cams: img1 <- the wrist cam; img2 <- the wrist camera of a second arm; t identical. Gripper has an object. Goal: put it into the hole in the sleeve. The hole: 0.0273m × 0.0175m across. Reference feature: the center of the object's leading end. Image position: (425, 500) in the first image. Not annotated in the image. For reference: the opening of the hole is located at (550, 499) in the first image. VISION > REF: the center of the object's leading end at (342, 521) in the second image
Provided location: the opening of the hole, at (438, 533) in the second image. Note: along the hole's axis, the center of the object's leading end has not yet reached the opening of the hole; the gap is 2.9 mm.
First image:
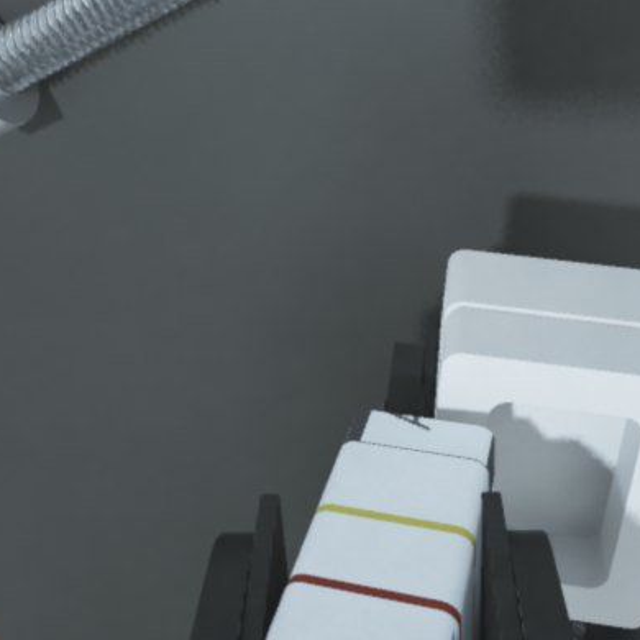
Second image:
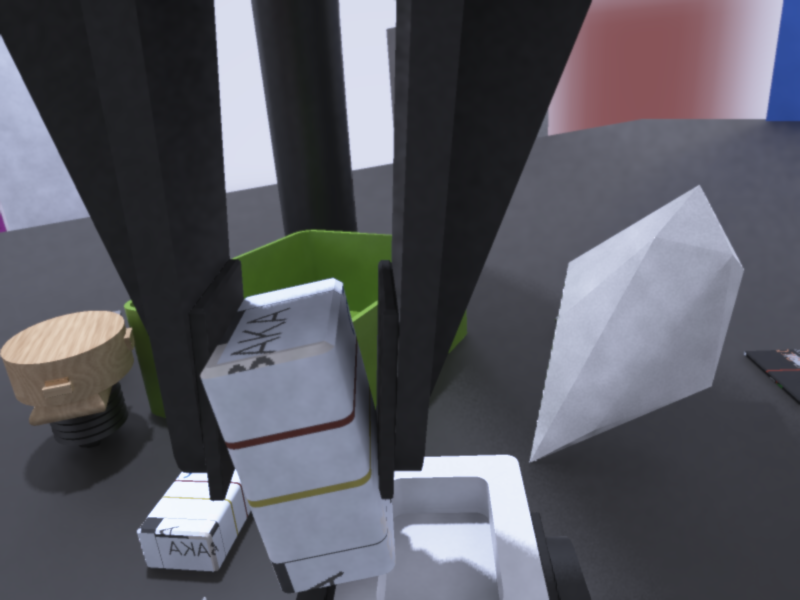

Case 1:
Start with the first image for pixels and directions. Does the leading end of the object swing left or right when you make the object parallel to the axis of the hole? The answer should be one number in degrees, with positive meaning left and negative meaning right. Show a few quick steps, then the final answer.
Leading end at (425, 500)
10 mm back along its center line: (408, 566)
If it were straight, that would be at (420, 569)
The difference has a component of 12.6 px left
At about 9.18 px/mm, that's 12.6 / 9.18 = 1.4 mm
Its rear end leans asin(1.4 / 10) = 8° that way, so its leading end points right
So: 8

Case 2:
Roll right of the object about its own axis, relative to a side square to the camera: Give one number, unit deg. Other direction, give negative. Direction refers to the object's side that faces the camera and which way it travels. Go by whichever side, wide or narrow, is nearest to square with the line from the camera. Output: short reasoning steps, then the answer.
Across its leading end, its midline runs from (366, 490) to (486, 510)
Square to the camera, that would run from (367, 481) to (485, 520)
So it's rolled about 12° left
So: -12

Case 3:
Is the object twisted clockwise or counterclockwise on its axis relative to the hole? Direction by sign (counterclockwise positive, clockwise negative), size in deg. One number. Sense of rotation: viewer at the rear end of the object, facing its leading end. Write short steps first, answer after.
Across its leading end, its midline runs from (366, 490) to (486, 510)
Matched to the hole, that would run from (366, 485) to (486, 515)
So it's rolled about 6° counterclockwise
So: 6

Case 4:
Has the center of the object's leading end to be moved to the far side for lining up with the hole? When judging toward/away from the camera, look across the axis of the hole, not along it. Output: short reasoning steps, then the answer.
The first image: leading end at (425, 500), hole at (550, 499)
The second image: leading end at (342, 521), hole at (438, 533)
Let g be the gap along the axis, d the offset away from the first image's camera, and s the offset to the right in the first image
s ≈ -14.7 mm
In the first image it looks 0.0 mm out along the axis: 0.7 g + 0.71 d + 0.06 s = 0.0
In the second image it looks 2.3 mm out along the axis: 0.73 g - 0.68 d + 0.06 s = 2.3
Solving: g = 2.9 mm, d = -1.6 mm
So: Yes

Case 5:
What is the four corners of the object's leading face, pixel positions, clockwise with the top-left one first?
(362, 410), (487, 428), (485, 586), (370, 564)

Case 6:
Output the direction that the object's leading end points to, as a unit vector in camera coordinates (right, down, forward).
[0.28, -0.40, 0.87]

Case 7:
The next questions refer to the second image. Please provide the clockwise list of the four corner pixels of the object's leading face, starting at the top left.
(305, 481), (385, 464), (390, 573), (288, 593)

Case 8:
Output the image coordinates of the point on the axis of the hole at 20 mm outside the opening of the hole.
(431, 424)

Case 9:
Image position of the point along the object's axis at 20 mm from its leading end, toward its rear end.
(308, 412)

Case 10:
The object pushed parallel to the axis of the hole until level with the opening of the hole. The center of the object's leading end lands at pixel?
(344, 535)

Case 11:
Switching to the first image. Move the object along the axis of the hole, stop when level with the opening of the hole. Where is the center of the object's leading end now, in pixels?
(426, 482)

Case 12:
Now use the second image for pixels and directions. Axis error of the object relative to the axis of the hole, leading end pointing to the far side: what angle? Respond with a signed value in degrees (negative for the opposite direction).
-1

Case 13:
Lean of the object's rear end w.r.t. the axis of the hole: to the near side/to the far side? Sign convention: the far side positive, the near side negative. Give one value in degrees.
1
